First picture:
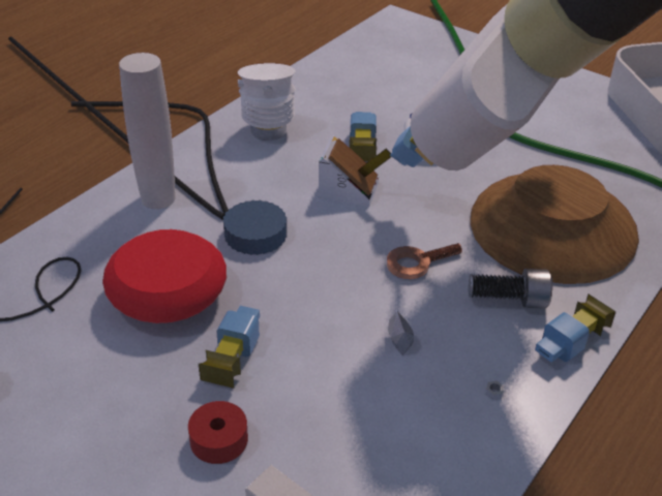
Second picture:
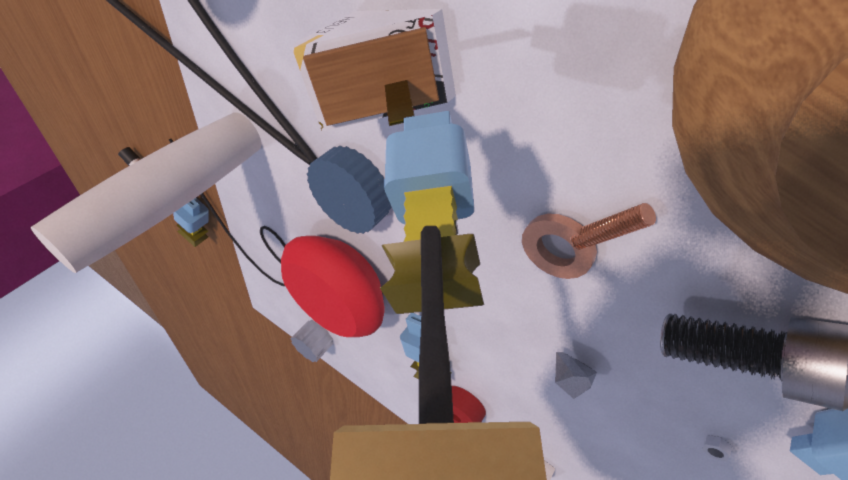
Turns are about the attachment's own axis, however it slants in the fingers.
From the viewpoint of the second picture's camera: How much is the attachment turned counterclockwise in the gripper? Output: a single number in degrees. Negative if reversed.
10
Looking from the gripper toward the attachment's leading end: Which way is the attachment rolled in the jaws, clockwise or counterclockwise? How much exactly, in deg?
Counterclockwise, 10°
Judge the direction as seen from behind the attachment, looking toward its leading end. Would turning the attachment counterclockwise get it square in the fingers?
No
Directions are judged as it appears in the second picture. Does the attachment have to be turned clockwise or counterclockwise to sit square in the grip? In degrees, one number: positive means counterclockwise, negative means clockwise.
-10
